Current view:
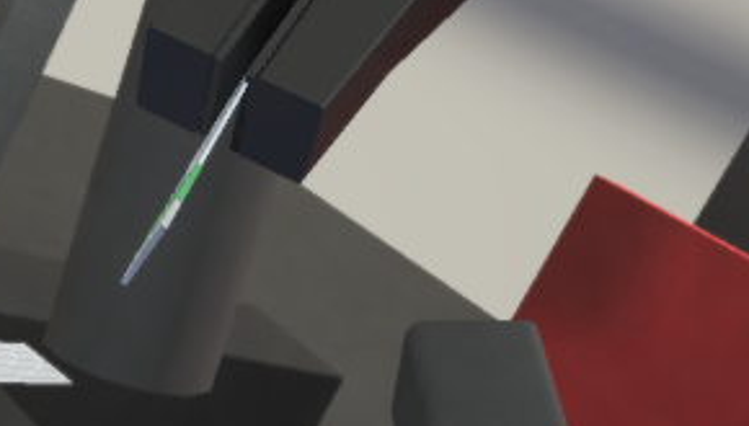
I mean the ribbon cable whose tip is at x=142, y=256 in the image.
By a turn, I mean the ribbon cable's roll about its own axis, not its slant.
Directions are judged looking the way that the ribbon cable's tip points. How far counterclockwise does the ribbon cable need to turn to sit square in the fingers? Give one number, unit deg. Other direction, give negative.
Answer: -14.4
